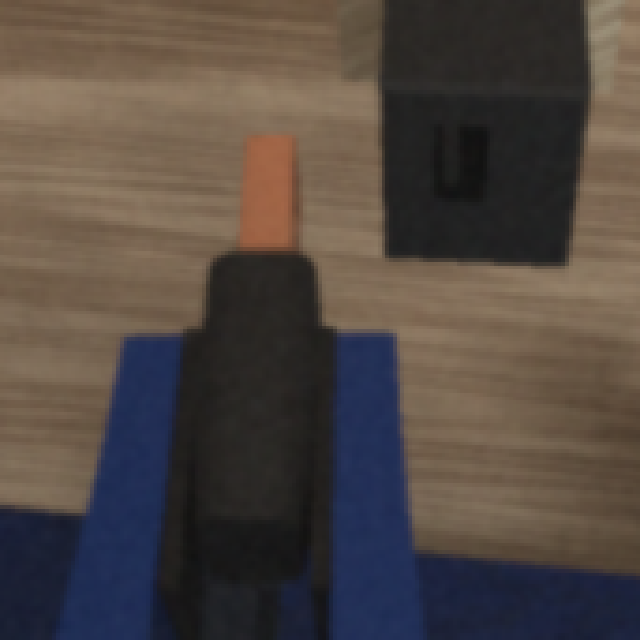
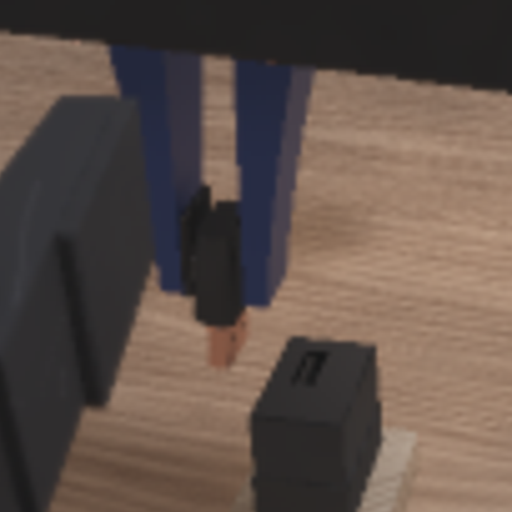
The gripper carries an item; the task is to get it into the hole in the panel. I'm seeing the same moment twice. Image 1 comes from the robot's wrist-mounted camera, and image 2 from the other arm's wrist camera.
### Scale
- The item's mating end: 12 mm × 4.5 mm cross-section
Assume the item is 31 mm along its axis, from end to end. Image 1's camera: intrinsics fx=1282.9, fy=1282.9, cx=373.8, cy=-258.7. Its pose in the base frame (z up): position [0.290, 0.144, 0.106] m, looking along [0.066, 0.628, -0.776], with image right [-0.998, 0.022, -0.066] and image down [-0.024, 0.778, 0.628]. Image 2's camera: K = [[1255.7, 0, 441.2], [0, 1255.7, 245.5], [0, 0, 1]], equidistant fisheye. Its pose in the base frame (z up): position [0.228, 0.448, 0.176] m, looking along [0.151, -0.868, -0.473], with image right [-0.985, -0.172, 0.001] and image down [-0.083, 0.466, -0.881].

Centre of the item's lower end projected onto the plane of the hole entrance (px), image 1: (277, 154)
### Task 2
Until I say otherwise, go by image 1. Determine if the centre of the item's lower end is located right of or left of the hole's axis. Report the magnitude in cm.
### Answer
1.70 cm left
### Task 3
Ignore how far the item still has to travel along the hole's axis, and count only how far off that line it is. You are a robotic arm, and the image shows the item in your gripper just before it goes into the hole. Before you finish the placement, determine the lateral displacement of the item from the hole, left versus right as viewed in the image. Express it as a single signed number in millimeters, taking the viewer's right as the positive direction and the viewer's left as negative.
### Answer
-17.0 mm
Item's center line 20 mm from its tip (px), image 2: (225, 268)
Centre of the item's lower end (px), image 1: (275, 168)
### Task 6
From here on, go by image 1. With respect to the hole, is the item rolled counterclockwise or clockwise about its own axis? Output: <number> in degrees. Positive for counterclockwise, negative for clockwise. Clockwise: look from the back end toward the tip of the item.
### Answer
-1
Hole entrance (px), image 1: (460, 164)
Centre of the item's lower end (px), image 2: (228, 352)
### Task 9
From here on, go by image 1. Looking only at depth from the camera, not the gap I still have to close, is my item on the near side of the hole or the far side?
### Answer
It's on the far side.
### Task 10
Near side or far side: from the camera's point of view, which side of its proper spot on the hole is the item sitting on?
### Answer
Far side
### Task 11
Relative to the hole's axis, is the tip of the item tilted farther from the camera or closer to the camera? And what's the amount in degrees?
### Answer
2° closer
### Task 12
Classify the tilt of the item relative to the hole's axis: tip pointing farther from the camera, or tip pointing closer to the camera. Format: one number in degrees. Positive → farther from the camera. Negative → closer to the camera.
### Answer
-2
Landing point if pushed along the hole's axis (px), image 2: (229, 358)
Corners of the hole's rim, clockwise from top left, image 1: (435, 123), (488, 126), (484, 202), (434, 199)
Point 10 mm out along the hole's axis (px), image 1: (458, 266)
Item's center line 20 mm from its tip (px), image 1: (262, 395)
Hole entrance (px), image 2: (310, 367)
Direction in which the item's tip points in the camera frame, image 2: [-0.06, 0.85, 0.52]
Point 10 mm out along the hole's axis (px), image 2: (307, 324)
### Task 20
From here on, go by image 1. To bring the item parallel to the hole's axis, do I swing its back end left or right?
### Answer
Left
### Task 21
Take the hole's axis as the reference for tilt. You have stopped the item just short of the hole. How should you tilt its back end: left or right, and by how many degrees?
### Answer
Left, 4°
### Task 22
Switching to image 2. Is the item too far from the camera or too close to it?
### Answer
Too far from the camera, by 5.8 mm.
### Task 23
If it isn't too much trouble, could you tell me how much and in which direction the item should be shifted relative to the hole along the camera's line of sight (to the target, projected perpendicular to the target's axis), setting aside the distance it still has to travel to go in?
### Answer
5.8 mm toward the camera
